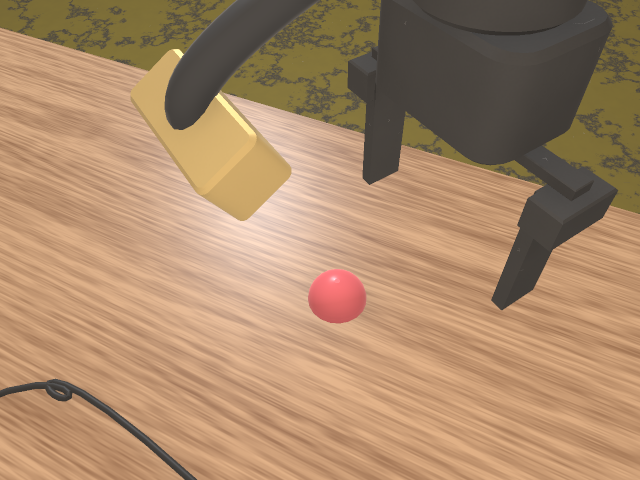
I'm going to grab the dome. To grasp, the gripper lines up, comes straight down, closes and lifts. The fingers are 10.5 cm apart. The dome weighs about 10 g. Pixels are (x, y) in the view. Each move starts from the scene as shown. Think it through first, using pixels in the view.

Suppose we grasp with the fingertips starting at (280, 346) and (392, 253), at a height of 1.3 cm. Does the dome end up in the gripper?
Way in: clear.
The fingers overlap it by 0.7 cm from their tips.
They meet a corner or a slope.
That's too steep for friction to hold.
Answer: No

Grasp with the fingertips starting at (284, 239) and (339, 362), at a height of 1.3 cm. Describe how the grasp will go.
Way in: clear.
The fingers overlap it by 0.5 cm from their tips.
They meet a corner or a slope.
That's too steep for friction to hold.
Answer: It slips out of the fingers as they lift.
